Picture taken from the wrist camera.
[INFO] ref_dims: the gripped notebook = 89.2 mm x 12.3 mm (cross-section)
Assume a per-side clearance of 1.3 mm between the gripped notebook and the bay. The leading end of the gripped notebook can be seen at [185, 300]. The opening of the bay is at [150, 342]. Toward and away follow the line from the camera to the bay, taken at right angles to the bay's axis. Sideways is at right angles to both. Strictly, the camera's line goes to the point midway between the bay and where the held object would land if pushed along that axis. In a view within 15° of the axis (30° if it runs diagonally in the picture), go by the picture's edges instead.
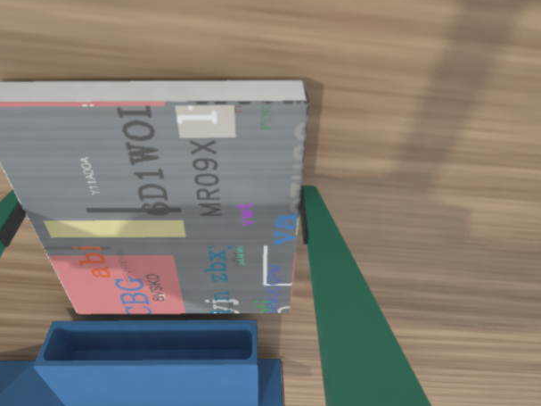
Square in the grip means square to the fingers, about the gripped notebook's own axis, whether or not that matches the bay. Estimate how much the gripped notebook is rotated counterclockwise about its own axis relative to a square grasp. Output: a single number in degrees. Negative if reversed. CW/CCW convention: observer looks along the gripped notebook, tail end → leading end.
0.0

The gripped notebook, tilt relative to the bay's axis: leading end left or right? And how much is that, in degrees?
left, 0.7 deg

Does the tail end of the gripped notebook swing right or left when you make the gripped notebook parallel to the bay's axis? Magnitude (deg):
left, 0.7 deg

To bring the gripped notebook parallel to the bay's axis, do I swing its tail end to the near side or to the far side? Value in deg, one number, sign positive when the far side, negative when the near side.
-1.1

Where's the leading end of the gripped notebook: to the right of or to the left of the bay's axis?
right

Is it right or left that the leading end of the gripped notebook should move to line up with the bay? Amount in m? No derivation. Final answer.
left, 0.0188 m

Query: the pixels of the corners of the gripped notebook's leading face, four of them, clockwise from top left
[86, 288], [288, 287], [290, 312], [77, 313]

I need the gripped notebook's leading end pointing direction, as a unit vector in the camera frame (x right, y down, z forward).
[0.00, 0.82, 0.58]

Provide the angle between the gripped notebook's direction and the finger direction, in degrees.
92.1 deg

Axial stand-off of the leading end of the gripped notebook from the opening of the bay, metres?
0.0238 m

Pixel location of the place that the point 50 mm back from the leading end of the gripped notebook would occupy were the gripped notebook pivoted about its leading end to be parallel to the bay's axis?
[169, 225]

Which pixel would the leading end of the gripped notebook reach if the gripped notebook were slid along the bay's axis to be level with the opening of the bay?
[191, 326]
